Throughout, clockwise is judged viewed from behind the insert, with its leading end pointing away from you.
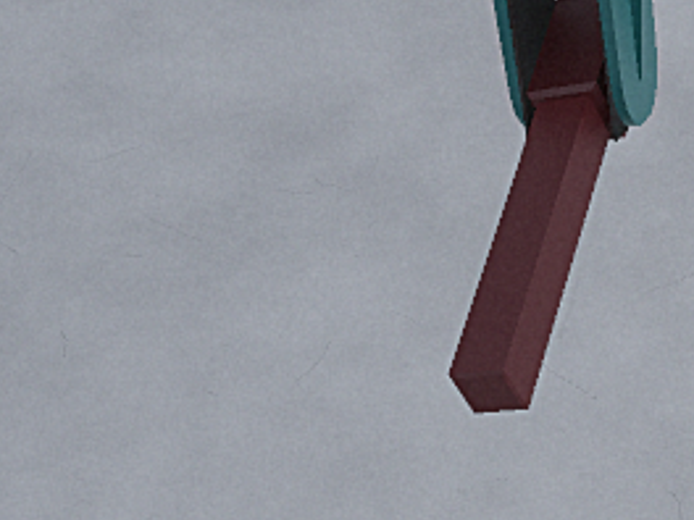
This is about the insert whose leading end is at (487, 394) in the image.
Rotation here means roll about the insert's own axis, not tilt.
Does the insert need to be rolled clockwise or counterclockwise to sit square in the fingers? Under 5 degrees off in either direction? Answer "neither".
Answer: Counterclockwise
